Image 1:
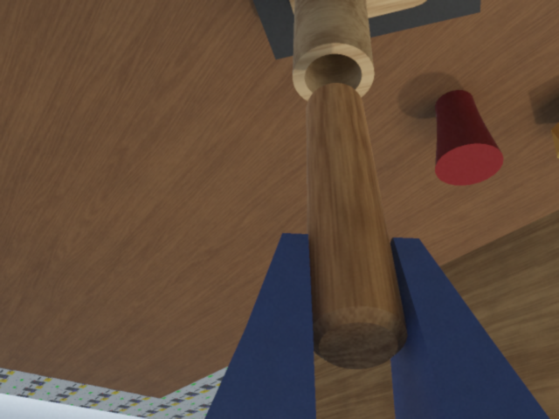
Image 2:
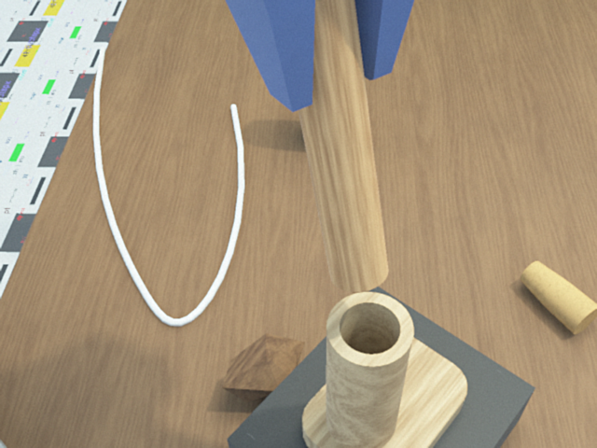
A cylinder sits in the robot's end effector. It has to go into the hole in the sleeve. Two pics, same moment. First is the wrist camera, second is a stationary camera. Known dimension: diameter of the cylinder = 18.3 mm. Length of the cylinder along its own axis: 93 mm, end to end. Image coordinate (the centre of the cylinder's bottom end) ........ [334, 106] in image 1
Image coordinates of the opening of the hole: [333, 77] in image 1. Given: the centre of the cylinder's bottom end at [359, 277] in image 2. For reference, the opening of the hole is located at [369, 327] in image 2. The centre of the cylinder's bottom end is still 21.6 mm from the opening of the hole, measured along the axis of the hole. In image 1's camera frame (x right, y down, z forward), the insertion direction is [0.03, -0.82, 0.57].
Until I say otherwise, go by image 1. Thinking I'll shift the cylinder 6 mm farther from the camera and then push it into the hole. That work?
Not yet. Tilt the cylinder's tail end 15.6 deg farther from the camera, pivoting on its tip. Then make that move, and slide it straight in.
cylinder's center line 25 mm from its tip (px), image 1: [338, 147]
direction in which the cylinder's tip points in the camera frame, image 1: [0.04, -0.63, 0.77]
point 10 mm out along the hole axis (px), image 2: [371, 310]
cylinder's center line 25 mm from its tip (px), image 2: [349, 213]
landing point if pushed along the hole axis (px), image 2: [357, 315]
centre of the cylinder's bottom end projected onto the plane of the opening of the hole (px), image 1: [332, 63]
